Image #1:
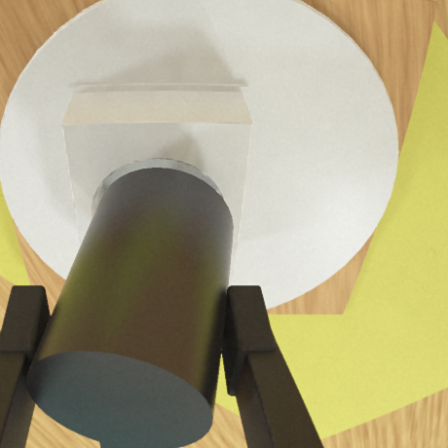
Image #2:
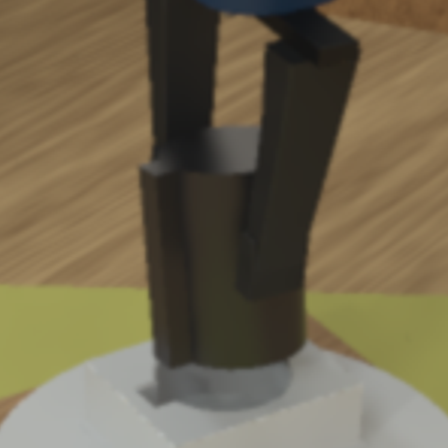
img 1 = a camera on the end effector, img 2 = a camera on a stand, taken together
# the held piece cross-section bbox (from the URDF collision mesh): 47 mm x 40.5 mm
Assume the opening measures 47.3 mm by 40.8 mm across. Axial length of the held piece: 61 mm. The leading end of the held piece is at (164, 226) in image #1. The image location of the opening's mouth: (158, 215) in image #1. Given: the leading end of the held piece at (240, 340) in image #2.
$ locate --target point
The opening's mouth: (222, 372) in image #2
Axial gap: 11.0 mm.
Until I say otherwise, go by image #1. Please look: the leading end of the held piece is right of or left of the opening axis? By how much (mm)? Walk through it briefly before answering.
Leading end at (164, 226), opening at (158, 215)
Gap along the axis ≈ 11.0 mm
Pushed straight in, it lands at (164, 203)
Its miss has a component of 6.2 px right
Scale that way ≈ 3.19 px/mm
Offset = 6.2 / 3.19 = 1.9 mm
So: Right, 1.9 mm
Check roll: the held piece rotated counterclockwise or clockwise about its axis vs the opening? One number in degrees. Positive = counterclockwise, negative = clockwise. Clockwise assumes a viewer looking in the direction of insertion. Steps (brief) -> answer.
Across its leading end, its midline runs from (98, 217) to (232, 235)
Matched to the opening, that would run from (98, 219) to (232, 233)
So it's rolled about 2° clockwise
So: -2
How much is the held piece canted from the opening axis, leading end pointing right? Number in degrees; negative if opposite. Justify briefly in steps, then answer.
Leading end at (164, 226)
50 mm back along its center line: (128, 367)
If it were straight, that would be at (161, 369)
The difference has a component of 33.8 px left
At about 4.49 px/mm, that's 33.8 / 4.49 = 7.5 mm
Its back end leans asin(7.5 / 50) = 9° that way, so its leading end points right
So: 9
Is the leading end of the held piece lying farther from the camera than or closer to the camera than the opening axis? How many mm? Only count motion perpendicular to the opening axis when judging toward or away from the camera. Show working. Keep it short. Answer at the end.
Image #1: leading end at (164, 226), opening at (158, 215)
Image #2: leading end at (240, 340), opening at (222, 372)
Let g be the gap along the axis, d the offset away from image #1's camera, and s the offset to the right in image #1
s ≈ 2.0 mm
In image #1 it looks 3.0 mm out along the axis: 0.61 g + 0.79 d - 0.01 s = 3.0
In image #2 it looks 9.7 mm out along the axis: 0.84 g - 0.29 d - 0.47 s = 9.7
Solving: g = 11.0 mm, d = -4.7 mm
So: Closer, 4.7 mm
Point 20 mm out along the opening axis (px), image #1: (157, 258)
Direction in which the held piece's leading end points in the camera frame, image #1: [0.20, -0.72, 0.66]
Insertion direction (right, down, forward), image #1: [0.05, -0.73, 0.68]
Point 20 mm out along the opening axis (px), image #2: (224, 316)
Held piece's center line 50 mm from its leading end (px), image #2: (230, 184)
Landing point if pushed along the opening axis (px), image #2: (238, 371)
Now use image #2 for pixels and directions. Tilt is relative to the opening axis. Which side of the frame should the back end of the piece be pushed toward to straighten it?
Right
